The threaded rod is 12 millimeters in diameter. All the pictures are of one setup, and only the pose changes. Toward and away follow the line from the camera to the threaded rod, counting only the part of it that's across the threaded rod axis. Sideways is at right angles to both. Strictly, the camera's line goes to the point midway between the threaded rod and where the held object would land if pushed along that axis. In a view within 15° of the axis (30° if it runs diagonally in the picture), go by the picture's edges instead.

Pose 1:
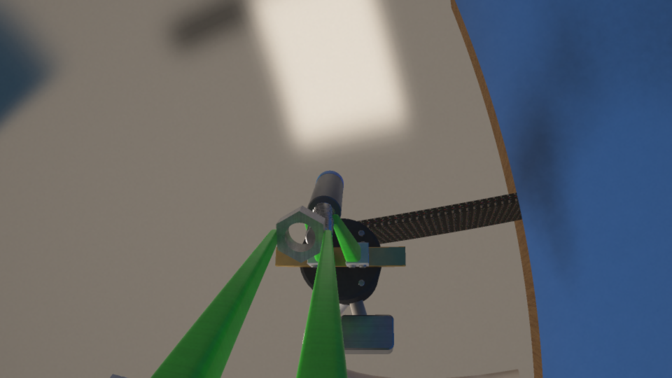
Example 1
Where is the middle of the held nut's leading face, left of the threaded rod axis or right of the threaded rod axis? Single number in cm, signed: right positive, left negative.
-0.74
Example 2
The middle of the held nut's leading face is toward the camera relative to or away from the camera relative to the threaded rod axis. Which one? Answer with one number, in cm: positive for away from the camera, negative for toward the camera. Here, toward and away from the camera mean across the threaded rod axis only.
-0.24

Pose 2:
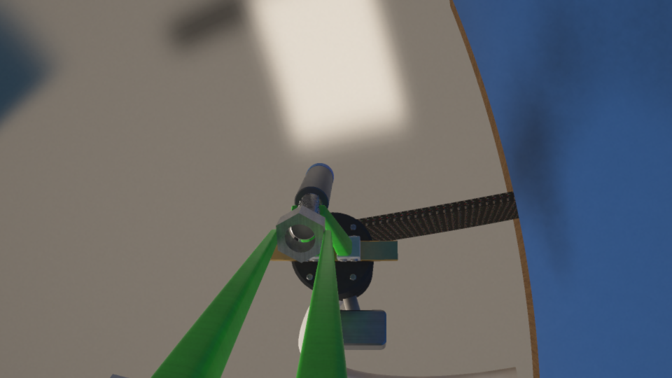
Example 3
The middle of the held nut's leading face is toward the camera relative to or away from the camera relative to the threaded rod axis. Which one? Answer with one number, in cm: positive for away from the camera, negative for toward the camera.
0.02

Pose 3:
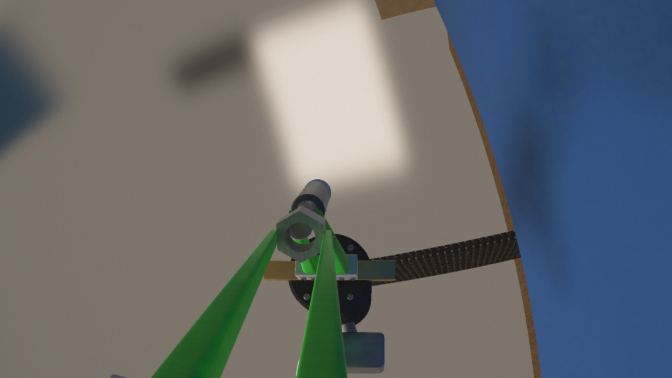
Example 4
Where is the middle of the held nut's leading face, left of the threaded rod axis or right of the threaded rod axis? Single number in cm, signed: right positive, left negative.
0.22

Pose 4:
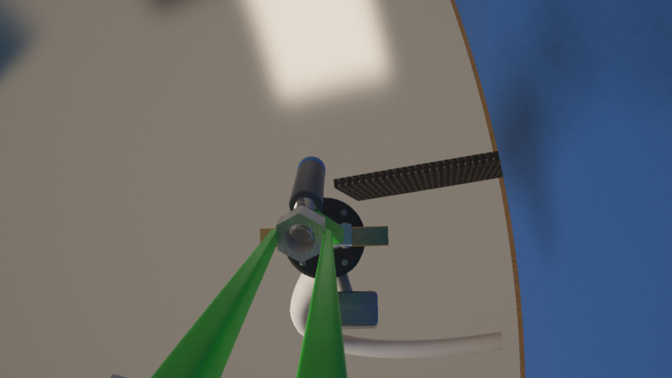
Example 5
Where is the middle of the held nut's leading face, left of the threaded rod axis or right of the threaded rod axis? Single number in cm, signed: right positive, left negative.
0.05
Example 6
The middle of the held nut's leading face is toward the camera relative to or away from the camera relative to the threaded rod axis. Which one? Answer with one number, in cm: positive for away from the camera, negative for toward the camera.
-0.67

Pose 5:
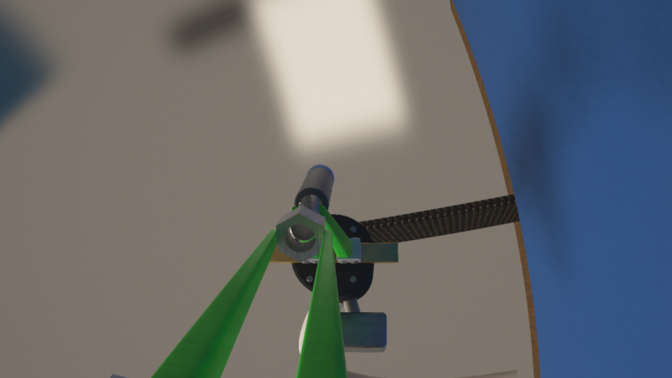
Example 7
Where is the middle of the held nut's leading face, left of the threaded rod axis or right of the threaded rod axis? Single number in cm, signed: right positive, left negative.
0.00
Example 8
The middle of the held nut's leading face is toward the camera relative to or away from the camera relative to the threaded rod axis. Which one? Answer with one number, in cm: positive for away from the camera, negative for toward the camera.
0.00

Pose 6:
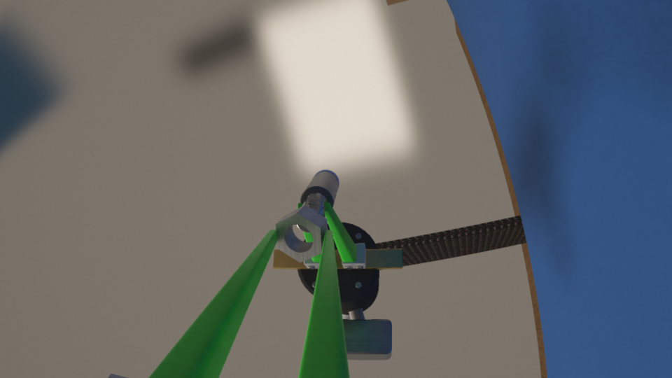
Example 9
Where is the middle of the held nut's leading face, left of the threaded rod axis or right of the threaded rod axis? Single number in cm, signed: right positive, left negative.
0.06
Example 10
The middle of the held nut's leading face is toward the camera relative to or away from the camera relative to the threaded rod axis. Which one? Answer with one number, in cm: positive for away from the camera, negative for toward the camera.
0.14

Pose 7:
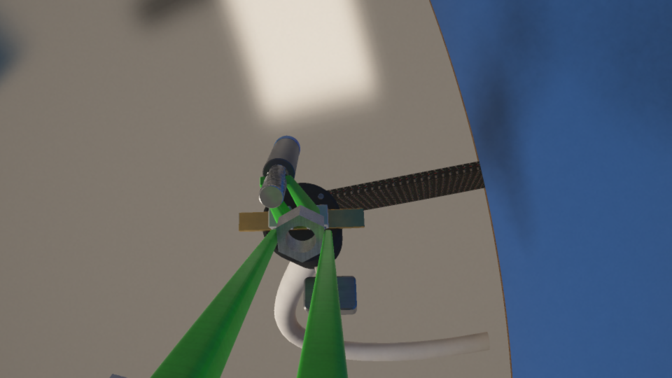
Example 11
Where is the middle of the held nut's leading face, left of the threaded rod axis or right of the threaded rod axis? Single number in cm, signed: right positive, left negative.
1.62
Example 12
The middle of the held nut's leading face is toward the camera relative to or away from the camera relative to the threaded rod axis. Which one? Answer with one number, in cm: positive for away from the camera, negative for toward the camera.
0.47

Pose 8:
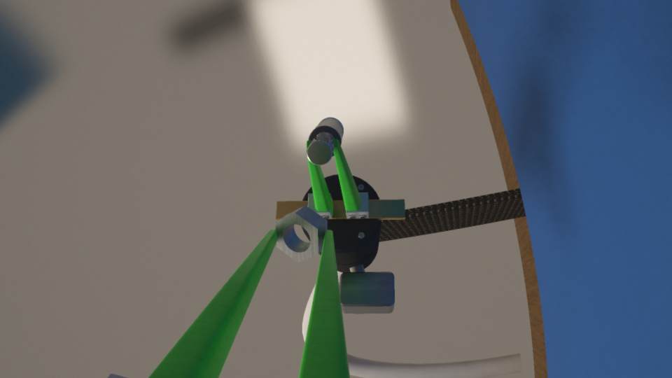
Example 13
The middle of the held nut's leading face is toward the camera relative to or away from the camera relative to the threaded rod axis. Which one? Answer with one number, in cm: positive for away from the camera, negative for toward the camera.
2.95
